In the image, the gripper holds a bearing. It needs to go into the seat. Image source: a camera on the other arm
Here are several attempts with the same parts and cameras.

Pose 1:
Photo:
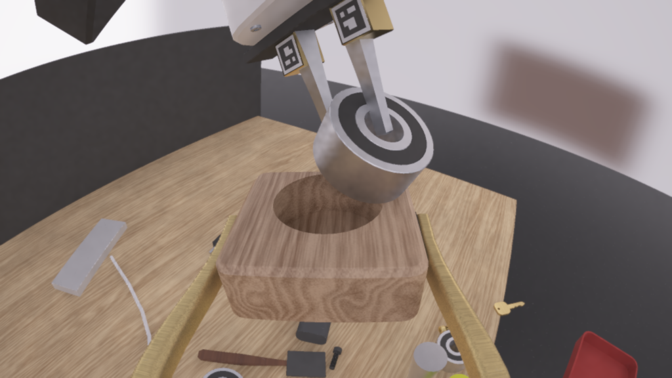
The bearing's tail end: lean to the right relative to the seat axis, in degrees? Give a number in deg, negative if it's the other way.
+21.7

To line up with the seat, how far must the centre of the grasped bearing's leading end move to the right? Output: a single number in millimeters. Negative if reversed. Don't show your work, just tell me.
-15.3
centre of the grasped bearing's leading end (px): (363, 158)

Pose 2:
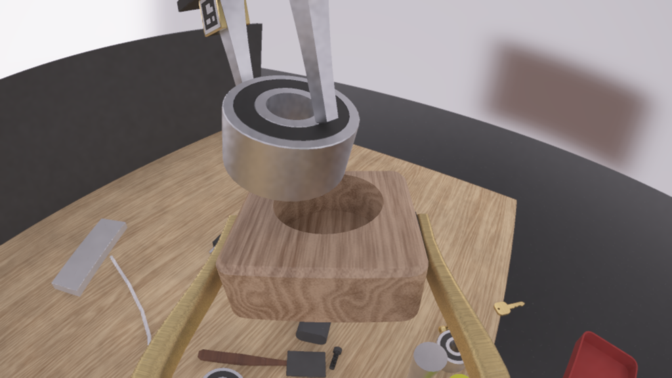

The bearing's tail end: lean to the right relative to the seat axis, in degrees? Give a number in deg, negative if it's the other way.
+11.9

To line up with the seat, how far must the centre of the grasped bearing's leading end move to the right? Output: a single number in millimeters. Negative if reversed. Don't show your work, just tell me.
+15.3
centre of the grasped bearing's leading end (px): (284, 155)

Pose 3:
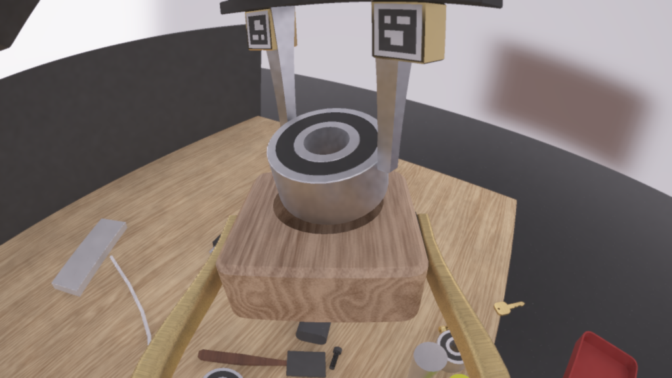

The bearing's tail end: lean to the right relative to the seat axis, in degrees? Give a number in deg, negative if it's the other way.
-4.8

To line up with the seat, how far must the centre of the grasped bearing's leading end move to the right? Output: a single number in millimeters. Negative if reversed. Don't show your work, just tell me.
-2.4
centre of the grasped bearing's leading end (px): (333, 181)

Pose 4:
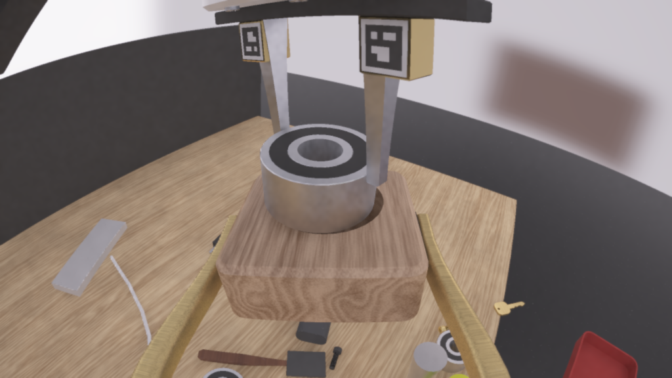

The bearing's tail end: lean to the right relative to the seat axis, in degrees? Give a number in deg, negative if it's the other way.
+4.2

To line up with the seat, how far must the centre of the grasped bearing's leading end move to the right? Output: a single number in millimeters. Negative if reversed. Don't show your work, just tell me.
+3.5
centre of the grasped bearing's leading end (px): (319, 194)

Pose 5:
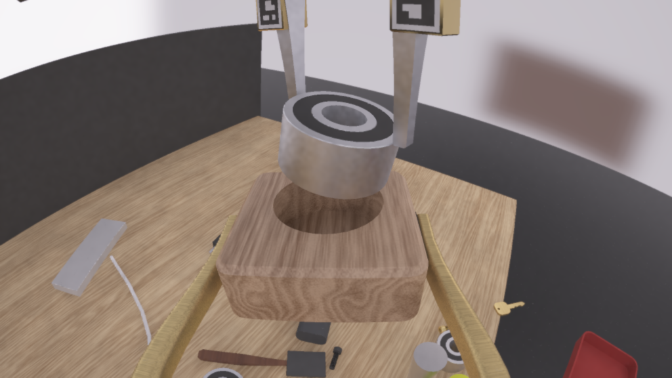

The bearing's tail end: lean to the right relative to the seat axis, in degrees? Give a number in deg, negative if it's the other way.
+12.0

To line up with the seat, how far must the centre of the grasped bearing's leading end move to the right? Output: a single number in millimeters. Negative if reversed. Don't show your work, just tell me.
-3.2
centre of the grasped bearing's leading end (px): (334, 162)

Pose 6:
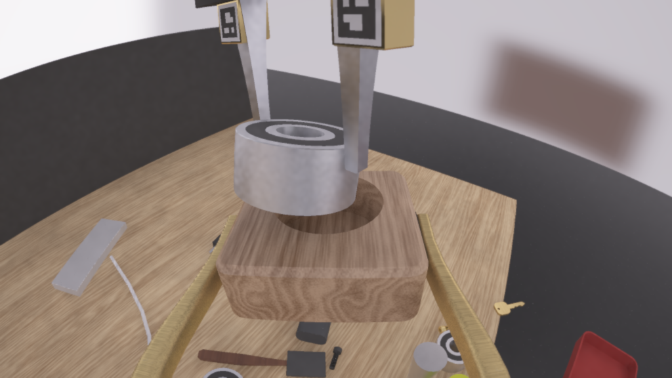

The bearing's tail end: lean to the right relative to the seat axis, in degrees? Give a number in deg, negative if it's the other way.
+10.1

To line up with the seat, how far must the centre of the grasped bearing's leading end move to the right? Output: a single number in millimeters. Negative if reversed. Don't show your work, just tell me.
+12.6
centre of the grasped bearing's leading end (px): (294, 188)
